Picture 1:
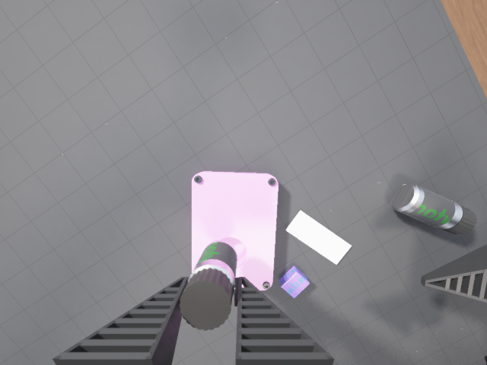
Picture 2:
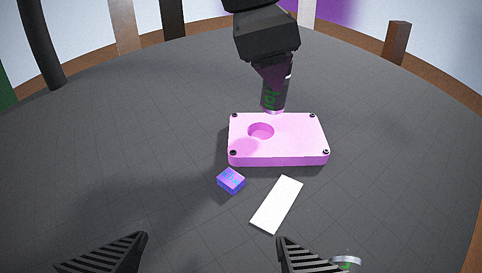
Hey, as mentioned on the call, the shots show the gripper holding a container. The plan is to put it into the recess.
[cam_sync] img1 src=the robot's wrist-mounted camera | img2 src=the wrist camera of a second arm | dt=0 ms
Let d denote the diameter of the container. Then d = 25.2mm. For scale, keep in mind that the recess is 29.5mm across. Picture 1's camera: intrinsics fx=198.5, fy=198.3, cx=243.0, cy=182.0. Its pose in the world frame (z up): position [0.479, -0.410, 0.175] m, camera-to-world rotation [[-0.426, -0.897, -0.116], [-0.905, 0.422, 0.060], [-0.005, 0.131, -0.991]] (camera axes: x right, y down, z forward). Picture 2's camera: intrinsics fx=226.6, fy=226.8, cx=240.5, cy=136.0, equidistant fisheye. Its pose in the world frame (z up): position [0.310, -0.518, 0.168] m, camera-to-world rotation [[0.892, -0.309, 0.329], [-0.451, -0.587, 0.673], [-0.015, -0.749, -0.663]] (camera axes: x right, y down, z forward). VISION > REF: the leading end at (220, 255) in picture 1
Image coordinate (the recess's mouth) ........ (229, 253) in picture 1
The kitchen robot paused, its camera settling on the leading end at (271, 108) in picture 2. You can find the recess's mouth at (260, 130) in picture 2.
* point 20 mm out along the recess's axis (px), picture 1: (227, 266)
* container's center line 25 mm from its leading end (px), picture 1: (215, 273)
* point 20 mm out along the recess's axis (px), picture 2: (261, 115)
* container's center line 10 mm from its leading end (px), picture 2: (273, 100)
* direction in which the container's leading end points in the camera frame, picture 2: [-0.06, 0.75, 0.66]
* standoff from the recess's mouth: 24 mm
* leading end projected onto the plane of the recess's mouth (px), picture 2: (270, 127)
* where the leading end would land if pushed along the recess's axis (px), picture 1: (223, 241)
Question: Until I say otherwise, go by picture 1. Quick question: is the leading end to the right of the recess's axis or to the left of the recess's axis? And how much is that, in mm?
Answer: 7 mm left
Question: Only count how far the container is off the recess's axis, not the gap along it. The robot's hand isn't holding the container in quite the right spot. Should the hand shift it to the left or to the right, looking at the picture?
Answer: It should shift it to the right.
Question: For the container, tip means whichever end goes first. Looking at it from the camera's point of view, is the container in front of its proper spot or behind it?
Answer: front
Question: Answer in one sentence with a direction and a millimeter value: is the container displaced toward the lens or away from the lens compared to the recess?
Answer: It is displaced 10 mm toward the lens.
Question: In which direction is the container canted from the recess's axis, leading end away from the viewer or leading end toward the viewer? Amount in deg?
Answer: 4 degrees away
